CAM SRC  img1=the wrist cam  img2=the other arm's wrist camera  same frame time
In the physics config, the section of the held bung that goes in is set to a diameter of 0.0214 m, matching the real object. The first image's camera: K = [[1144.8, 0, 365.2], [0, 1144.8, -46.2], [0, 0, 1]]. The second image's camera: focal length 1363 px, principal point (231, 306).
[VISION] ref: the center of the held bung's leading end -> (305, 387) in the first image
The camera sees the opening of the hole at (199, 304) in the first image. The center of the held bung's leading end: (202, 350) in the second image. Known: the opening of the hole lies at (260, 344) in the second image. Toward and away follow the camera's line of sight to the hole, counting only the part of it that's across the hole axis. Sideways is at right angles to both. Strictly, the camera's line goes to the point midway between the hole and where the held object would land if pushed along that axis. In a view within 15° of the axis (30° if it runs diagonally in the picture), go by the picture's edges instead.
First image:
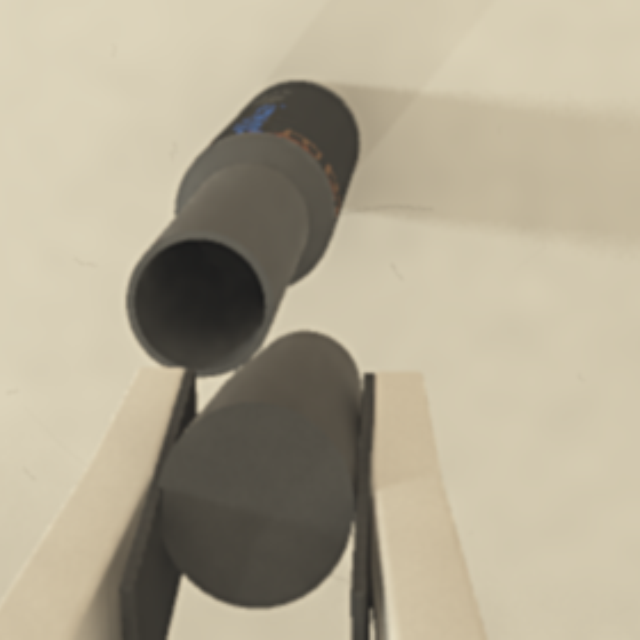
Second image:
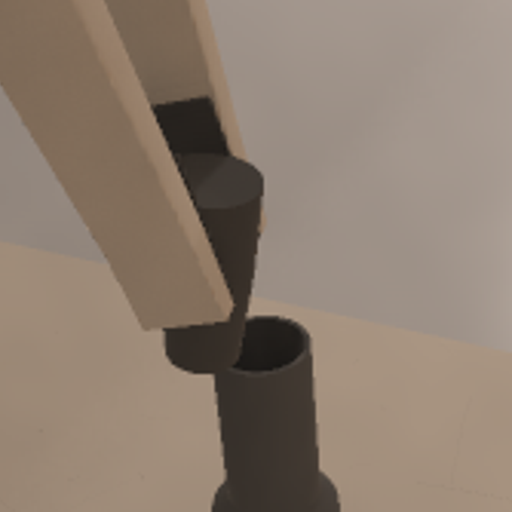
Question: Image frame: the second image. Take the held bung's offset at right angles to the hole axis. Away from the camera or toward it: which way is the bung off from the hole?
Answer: toward
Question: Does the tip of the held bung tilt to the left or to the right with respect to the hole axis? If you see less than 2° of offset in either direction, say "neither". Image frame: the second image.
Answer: left
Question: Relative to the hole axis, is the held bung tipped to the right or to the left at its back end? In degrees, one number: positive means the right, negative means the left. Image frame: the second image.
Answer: 8
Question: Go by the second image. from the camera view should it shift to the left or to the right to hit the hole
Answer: to the right
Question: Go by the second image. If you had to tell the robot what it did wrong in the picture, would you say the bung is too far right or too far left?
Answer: I'd say it's too far left.
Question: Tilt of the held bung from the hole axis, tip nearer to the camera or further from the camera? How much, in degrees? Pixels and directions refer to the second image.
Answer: further, 2°
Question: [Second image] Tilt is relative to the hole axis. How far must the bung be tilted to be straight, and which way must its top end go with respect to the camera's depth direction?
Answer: 2 degrees, top end away from the camera
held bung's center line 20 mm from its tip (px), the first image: (287, 430)
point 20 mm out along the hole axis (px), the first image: (169, 353)
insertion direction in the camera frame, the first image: [0.07, -0.05, 1.00]
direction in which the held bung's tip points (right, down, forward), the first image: [0.07, 0.09, 0.99]
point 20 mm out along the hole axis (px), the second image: (254, 275)
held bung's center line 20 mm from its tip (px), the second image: (205, 279)
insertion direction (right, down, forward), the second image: [0.09, 0.82, 0.57]
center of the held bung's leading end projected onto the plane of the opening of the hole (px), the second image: (207, 389)
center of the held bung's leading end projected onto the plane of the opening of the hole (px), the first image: (314, 358)
